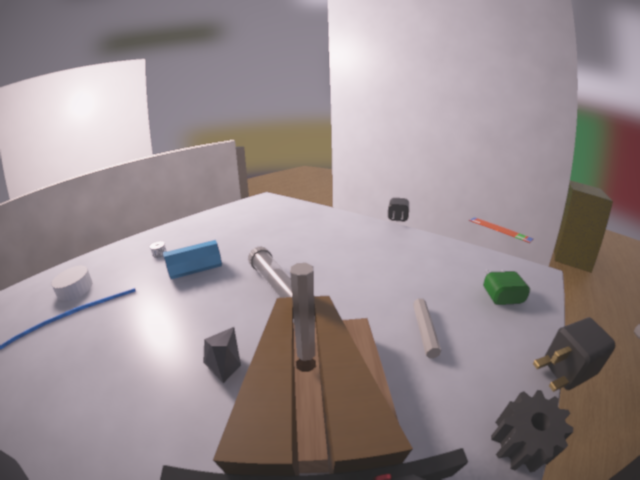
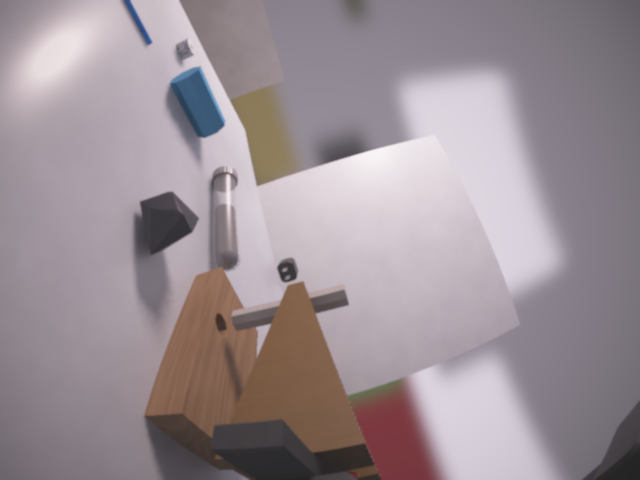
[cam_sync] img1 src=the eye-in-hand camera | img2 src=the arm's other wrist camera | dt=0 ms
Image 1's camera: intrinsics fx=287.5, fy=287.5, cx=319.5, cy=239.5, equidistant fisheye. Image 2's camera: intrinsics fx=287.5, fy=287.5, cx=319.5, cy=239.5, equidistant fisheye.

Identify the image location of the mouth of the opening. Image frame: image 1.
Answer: [305, 364]

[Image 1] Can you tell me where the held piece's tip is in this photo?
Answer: [306, 353]

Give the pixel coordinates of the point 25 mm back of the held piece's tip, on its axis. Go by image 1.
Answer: [304, 322]

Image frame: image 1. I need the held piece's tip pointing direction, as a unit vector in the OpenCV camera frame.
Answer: [0.00, 0.89, 0.46]

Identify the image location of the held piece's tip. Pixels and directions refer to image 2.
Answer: [235, 320]

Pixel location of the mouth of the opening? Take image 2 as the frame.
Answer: [221, 324]

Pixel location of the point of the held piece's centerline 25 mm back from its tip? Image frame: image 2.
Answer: [281, 310]

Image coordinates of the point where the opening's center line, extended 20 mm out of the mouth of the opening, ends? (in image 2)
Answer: [256, 315]

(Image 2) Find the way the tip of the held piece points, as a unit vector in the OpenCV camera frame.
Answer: [-0.96, 0.26, 0.05]

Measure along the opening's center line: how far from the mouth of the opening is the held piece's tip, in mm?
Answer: 8.0 mm

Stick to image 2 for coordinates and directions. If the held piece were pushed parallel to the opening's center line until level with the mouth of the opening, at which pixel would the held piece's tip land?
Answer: [222, 324]

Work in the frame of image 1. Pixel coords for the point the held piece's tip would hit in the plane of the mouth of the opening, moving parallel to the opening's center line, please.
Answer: [306, 362]

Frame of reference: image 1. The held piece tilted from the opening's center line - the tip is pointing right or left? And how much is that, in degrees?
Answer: 1° left

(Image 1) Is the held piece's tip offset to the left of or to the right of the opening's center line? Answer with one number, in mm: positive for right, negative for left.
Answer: 0.7

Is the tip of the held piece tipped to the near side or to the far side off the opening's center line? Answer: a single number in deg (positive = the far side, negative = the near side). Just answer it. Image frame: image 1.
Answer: 3

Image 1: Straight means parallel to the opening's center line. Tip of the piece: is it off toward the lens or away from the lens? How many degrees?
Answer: Away from the lens, 3°
